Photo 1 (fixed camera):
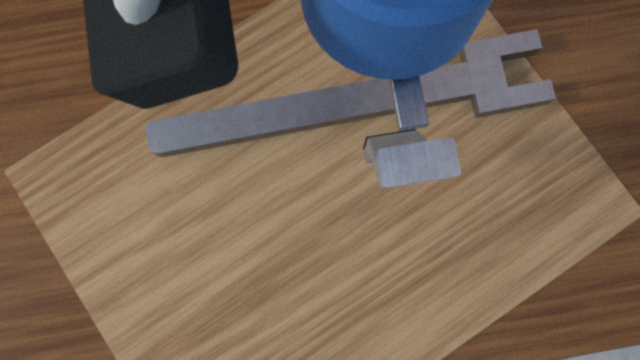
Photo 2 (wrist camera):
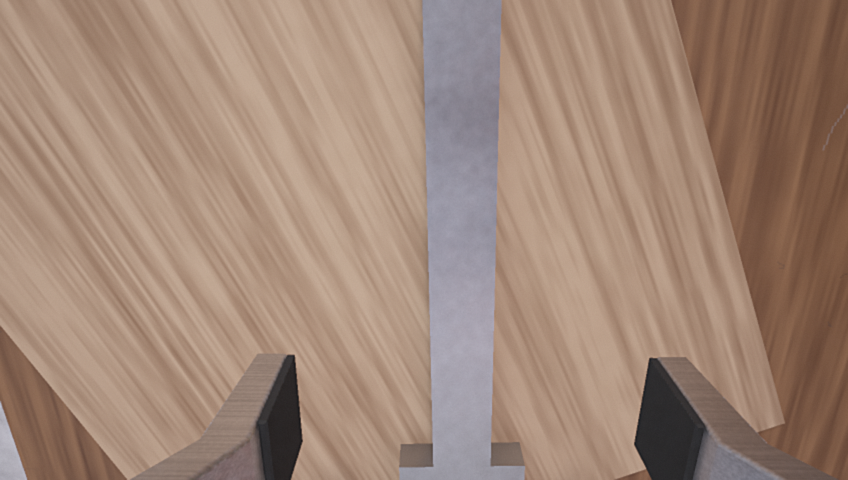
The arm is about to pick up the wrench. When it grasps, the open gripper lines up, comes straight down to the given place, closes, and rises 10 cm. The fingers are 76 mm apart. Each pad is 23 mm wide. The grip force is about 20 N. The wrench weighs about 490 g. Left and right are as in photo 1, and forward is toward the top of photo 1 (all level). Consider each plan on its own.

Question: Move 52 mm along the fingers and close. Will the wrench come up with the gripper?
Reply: Yes

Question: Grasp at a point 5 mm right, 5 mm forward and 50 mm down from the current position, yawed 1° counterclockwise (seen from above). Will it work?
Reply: Yes.

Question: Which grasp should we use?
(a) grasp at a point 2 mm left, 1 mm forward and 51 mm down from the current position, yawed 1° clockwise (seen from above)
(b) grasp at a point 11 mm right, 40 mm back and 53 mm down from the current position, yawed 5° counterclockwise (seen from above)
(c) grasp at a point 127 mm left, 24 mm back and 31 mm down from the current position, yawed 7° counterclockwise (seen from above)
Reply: (a)

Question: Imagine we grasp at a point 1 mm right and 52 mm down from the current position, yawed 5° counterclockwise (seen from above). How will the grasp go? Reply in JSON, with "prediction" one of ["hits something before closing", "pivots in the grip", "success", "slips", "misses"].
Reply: {"prediction": "success"}

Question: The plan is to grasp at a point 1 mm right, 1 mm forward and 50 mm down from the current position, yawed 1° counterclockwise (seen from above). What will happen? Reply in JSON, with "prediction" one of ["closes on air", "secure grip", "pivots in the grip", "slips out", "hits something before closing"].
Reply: {"prediction": "secure grip"}
